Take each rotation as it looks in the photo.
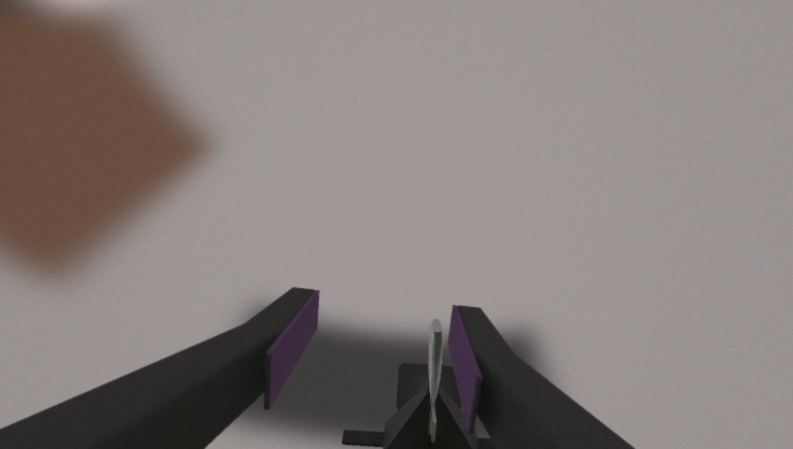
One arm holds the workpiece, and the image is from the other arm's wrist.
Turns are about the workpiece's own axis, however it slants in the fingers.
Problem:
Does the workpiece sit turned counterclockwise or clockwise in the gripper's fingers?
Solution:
counterclockwise
